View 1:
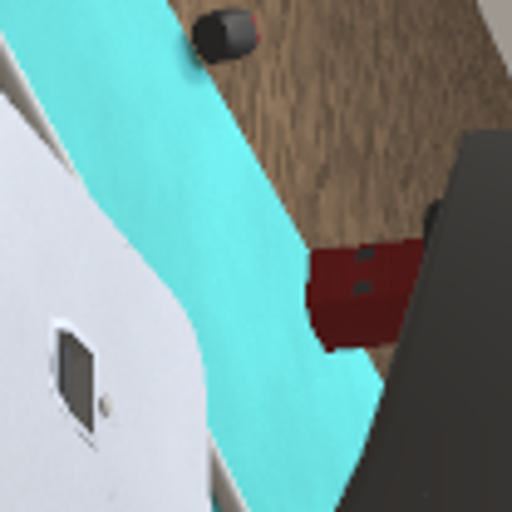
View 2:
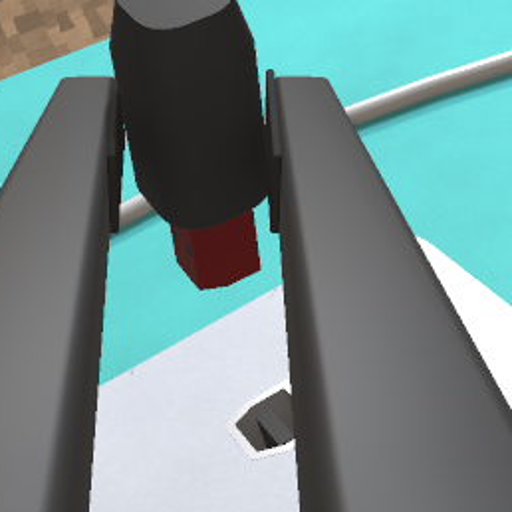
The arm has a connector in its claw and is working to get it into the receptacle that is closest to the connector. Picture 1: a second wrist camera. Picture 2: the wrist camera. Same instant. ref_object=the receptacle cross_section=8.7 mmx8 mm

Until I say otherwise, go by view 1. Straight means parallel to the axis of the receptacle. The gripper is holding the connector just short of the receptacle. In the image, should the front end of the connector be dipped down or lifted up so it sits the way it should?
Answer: down

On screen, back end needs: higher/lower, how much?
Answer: Higher, 11°

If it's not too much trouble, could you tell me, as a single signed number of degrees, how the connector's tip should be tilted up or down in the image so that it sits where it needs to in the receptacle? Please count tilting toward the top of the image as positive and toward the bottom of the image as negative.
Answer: -11°
